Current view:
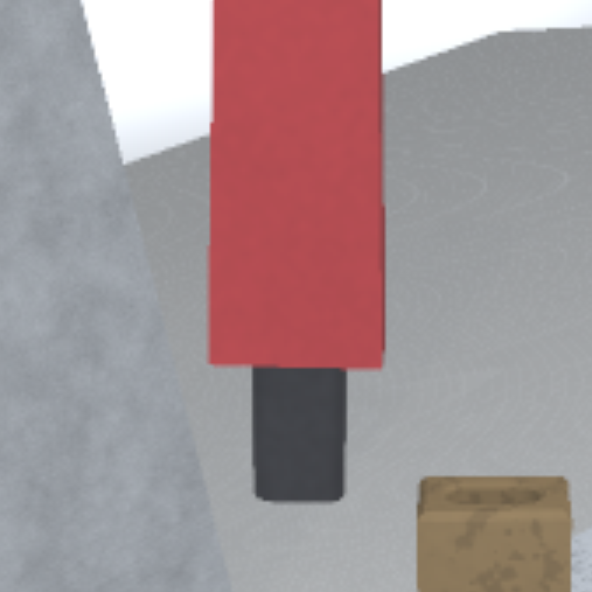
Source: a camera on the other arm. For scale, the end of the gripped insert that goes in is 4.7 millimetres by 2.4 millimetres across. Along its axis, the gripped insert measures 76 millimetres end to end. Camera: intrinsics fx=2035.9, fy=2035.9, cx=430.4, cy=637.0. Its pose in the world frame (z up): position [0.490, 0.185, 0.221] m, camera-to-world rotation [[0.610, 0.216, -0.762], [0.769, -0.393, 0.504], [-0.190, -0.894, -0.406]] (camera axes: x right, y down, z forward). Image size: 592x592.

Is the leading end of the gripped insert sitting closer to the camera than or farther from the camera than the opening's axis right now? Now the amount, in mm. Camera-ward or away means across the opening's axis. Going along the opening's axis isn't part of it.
closer, 0.3 mm
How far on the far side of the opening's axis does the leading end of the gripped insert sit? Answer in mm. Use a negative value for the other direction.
-0.3
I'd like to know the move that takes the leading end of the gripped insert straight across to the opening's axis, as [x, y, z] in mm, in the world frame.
[5.6, 8.0, -1.7]
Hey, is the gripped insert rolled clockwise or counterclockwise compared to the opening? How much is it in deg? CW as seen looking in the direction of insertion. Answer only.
counterclockwise, 1°
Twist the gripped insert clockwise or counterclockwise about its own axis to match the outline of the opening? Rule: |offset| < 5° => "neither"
neither
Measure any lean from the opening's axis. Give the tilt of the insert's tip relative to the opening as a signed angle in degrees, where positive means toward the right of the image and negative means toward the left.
-3°
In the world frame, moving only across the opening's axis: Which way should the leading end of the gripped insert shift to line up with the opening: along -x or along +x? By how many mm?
+x, 5.6 mm
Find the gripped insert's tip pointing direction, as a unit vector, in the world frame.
[-0.11, -0.19, -0.98]
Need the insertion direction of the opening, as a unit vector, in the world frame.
[-0.13, -0.12, -0.98]
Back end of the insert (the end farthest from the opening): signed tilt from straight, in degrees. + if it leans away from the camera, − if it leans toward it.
3°
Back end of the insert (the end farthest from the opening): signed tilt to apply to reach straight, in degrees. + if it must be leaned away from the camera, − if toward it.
-3°
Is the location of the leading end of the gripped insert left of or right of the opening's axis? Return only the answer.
left
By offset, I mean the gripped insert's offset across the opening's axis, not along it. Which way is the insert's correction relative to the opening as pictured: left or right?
Right
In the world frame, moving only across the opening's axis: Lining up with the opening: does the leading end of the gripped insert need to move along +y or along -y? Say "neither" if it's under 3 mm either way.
+y
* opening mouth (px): [493, 493]
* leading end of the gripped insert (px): [299, 495]
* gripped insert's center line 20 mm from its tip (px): [299, 94]
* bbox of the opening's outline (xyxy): [446, 483, 541, 502]
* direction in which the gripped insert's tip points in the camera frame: [-0.02, 0.92, 0.38]
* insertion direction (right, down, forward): [0.02, 0.90, 0.44]
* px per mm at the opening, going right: 19.4
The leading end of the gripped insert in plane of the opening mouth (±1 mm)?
yes
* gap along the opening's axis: 0.3 mm
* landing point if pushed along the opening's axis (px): [299, 500]
